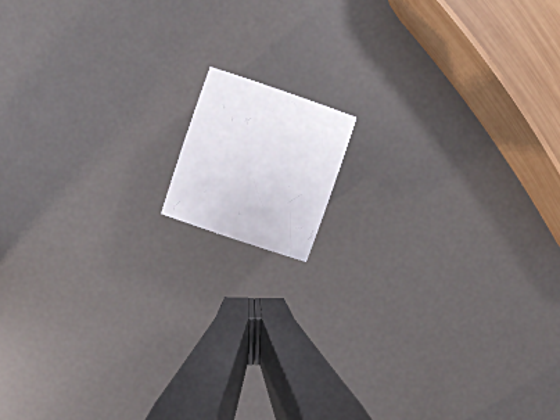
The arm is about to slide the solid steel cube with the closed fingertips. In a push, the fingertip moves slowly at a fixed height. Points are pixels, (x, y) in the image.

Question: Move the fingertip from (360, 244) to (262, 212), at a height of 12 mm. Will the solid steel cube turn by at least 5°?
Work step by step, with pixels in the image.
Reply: In the image, it goes mostly left.
The center of mass is at (257, 162).
The push's line passes below the center of mass.
Pushing left, below the center of mass, turns it clockwise.
Answer: Yes.
